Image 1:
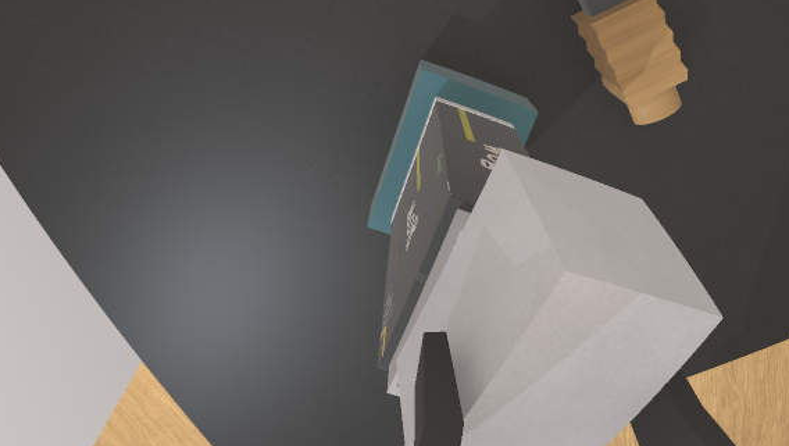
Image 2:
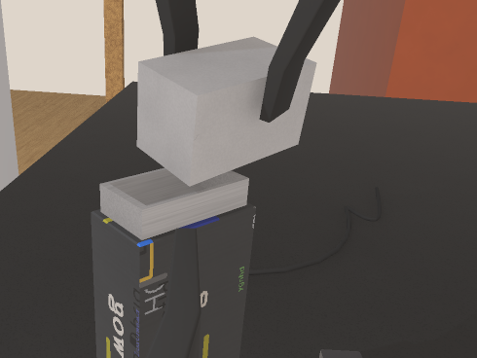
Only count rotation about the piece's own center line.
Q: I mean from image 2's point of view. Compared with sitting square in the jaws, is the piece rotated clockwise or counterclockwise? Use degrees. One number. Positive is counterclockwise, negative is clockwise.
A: -15

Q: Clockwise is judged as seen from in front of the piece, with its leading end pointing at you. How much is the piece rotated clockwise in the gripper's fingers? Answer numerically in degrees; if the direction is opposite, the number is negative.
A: -15

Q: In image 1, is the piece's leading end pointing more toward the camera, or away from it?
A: away

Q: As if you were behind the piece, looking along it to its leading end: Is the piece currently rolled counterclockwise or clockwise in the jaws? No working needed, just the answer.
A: clockwise
